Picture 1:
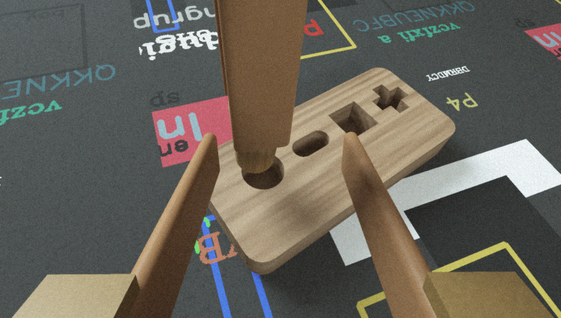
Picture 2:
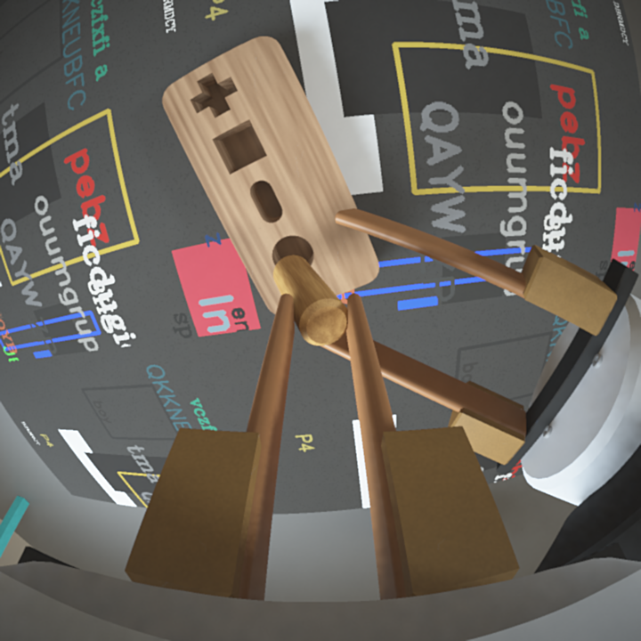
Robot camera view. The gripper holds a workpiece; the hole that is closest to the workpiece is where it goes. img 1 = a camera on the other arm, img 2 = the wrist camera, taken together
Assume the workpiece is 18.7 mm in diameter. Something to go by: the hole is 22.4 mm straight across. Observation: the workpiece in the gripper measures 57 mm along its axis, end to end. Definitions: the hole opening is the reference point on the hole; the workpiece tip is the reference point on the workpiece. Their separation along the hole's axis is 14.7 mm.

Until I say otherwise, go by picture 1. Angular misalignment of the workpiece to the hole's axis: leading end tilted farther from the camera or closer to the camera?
farther
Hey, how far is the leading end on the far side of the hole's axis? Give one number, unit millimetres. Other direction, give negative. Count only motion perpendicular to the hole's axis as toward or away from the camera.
-0.8
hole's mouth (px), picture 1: (263, 170)
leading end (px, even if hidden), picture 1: (254, 155)
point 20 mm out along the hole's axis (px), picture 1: (263, 147)
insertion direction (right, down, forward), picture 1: [-0.05, 0.56, 0.83]
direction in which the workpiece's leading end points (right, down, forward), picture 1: [-0.09, 0.29, 0.95]
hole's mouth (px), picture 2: (292, 255)
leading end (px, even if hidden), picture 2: (291, 272)
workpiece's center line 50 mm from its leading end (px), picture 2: (321, 317)
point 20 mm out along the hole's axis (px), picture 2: (289, 267)
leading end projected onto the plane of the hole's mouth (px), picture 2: (293, 263)
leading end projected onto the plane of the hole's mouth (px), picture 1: (255, 171)
